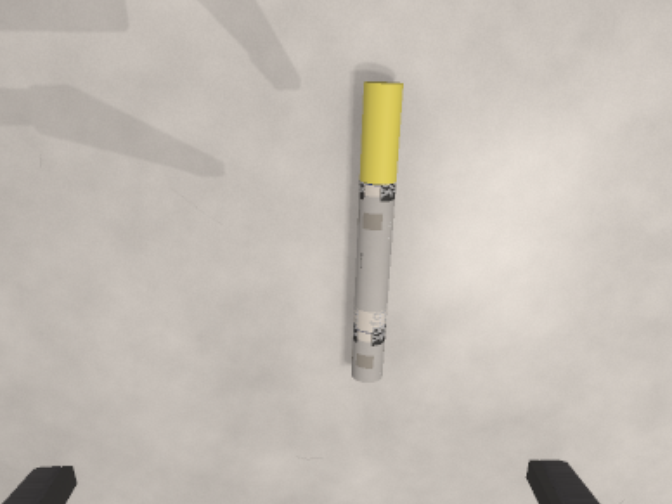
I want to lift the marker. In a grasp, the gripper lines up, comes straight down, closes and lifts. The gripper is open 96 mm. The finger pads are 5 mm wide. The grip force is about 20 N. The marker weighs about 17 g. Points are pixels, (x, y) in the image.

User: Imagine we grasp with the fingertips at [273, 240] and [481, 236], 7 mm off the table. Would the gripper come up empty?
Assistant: No.
